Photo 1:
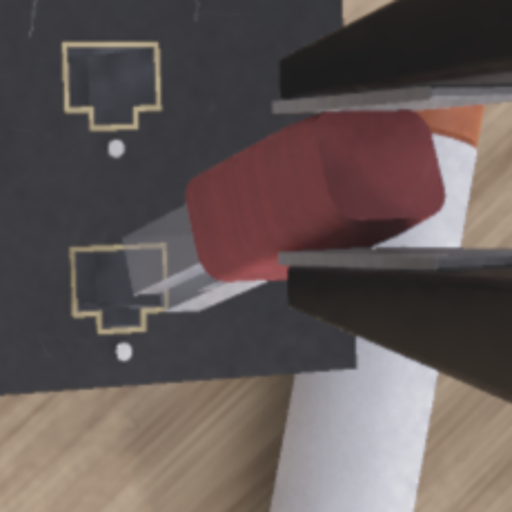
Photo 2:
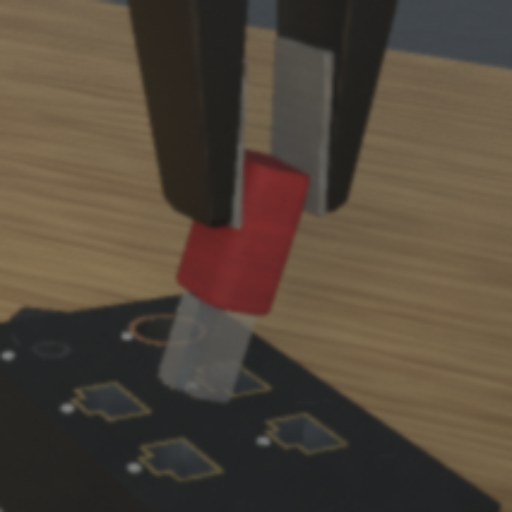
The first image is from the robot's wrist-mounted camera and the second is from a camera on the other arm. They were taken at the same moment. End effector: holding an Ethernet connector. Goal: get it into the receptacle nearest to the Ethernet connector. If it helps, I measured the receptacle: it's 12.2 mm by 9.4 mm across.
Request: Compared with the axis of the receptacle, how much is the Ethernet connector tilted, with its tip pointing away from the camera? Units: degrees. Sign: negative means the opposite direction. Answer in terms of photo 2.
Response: -8.8

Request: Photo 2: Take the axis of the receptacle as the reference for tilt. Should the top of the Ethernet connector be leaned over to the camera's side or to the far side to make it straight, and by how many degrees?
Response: To the camera's side, 8.8 degrees.

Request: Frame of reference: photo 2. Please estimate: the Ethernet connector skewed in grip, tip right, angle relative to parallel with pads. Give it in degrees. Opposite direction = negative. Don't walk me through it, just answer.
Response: -16.3

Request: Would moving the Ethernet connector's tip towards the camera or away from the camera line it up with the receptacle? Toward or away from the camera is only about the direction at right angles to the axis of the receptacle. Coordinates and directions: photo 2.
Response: towards

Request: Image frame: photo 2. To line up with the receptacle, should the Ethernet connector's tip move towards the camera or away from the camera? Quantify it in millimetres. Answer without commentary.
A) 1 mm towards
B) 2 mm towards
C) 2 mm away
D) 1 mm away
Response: B

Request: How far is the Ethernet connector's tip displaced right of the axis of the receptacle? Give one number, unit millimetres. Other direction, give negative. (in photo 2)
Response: 1

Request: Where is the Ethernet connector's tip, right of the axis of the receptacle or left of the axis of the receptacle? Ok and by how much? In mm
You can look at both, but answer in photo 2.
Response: right, 1 mm

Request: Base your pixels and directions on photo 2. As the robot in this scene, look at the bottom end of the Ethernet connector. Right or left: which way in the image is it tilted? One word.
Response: left

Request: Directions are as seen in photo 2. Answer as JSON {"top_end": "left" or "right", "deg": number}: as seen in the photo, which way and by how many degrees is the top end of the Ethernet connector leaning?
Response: {"top_end": "right", "deg": 13.7}

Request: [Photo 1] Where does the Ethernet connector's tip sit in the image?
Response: (170, 264)

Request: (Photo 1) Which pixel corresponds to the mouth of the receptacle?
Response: (119, 279)

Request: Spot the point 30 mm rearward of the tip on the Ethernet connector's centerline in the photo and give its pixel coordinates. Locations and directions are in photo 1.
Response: (333, 185)

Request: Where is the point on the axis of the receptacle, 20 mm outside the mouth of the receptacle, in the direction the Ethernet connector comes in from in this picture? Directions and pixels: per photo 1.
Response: (220, 284)

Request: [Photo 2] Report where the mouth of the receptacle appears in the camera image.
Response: (181, 459)

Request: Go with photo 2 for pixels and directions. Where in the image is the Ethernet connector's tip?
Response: (193, 387)

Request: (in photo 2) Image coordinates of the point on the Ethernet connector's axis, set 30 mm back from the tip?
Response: (250, 206)

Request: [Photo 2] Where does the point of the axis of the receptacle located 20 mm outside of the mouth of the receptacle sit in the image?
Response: (187, 345)

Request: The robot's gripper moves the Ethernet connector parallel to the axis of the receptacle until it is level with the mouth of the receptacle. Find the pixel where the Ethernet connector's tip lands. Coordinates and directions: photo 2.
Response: (189, 454)

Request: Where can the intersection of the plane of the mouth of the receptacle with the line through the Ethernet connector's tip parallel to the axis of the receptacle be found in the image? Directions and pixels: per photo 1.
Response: (112, 262)

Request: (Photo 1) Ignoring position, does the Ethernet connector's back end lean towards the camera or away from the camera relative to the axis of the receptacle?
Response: towards

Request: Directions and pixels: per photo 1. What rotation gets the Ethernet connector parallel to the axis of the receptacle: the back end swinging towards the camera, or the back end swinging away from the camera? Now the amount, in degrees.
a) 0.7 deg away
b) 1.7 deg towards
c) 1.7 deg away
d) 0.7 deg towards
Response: c
